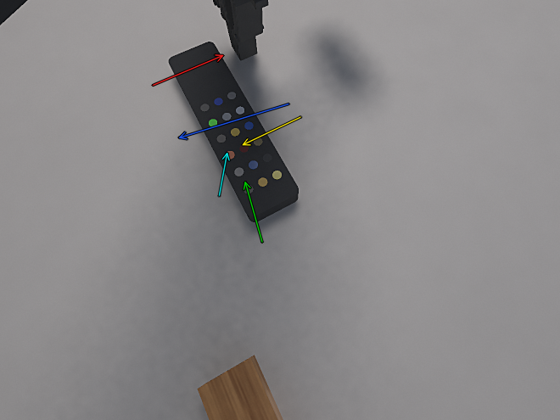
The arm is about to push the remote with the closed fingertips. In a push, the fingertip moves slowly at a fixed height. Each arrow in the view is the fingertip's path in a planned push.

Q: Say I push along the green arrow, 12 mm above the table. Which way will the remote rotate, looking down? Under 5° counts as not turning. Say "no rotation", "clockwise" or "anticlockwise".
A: no rotation
